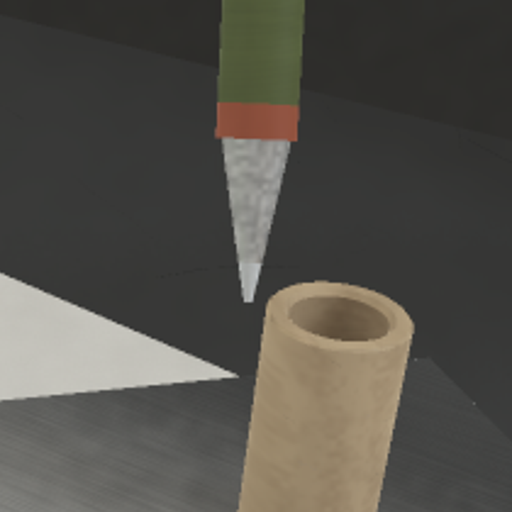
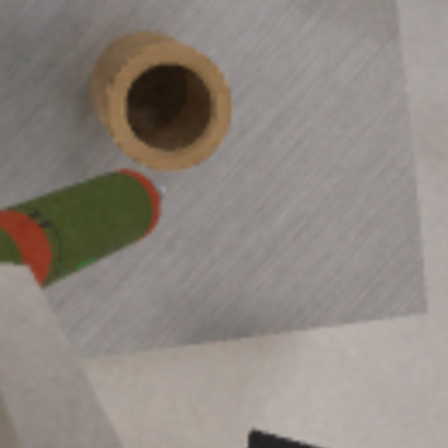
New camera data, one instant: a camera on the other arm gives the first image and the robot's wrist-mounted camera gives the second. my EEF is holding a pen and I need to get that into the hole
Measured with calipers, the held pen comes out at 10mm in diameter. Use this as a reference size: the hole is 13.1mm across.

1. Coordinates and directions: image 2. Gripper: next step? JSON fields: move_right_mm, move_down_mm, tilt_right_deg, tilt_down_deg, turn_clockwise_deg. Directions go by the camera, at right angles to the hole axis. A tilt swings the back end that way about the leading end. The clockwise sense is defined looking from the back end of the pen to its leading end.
{"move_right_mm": 0.7, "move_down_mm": -12.2, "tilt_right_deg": 20, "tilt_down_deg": 1, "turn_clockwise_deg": 0}
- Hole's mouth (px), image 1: (340, 313)
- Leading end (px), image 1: (248, 302)
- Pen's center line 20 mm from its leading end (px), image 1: (256, 141)
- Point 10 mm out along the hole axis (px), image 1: (352, 242)
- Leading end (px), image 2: (162, 190)
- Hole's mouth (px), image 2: (169, 107)
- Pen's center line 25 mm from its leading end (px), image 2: (115, 210)
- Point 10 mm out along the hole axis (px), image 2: (176, 114)
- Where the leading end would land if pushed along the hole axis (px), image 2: (161, 189)
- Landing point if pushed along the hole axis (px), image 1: (246, 311)
